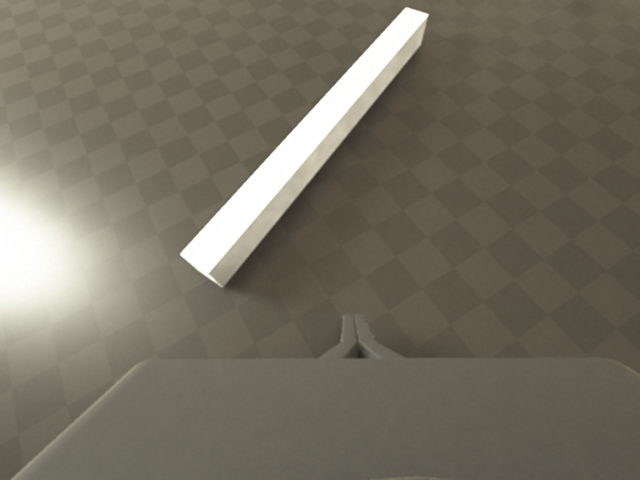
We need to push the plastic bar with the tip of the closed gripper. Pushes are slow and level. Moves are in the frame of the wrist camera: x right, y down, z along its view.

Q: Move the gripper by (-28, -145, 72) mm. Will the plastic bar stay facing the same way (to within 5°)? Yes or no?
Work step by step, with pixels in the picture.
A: The push goes from (353, 329) to (303, 95).
In the picture, it goes mostly up.
The center of mass is at (330, 123).
The push's line passes left of the center of mass.
Pushing up, left of the center of mass, turns it clockwise.
Answer: No
